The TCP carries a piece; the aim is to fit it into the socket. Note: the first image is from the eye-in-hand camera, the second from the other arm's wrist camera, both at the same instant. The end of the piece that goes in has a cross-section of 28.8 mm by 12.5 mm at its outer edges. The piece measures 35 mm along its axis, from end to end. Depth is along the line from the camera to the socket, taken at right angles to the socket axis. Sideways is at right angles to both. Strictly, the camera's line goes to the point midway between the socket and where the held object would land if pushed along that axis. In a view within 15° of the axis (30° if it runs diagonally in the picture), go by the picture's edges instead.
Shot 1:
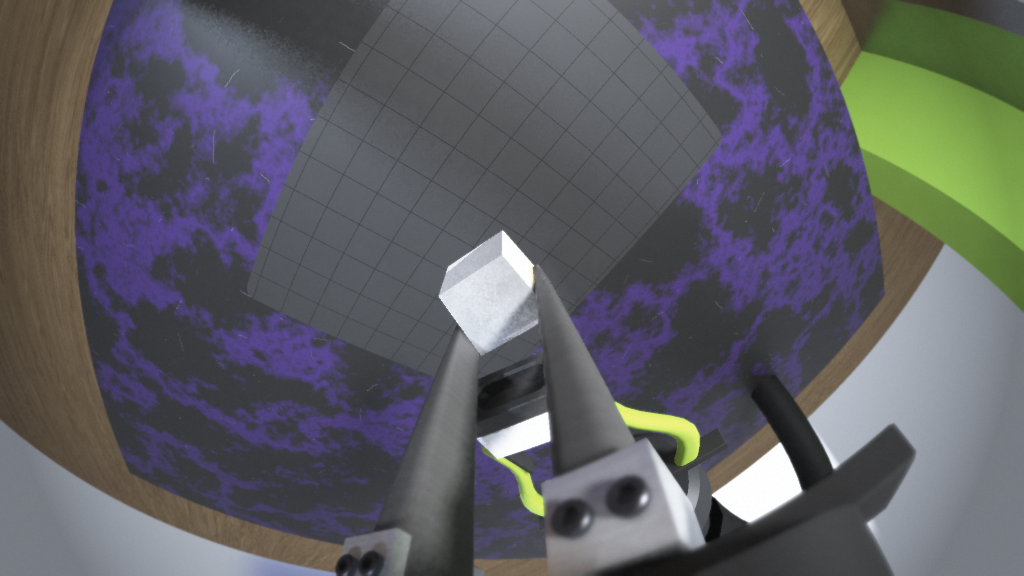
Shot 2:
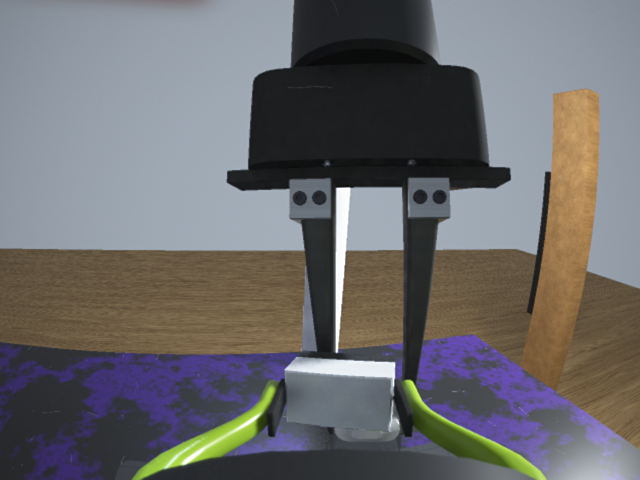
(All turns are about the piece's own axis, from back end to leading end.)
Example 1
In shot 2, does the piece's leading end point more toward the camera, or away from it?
Toward
